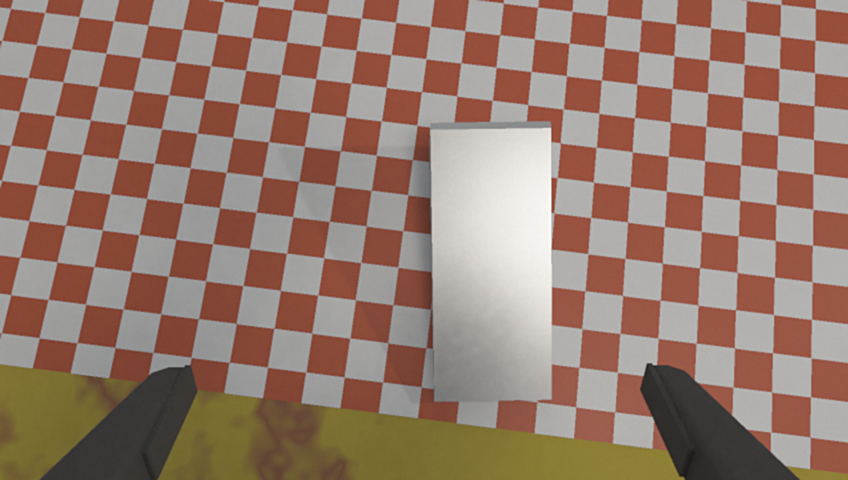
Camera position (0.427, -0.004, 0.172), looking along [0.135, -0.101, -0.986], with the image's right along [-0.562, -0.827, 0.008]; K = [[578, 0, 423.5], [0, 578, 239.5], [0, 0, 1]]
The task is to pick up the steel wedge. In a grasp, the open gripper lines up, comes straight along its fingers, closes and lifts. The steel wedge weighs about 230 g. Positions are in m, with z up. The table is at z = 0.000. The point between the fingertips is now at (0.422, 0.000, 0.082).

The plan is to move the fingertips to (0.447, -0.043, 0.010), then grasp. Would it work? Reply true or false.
true

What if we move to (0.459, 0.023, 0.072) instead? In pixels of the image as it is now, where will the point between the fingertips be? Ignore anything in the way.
(187, 269)

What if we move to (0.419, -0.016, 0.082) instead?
(515, 337)
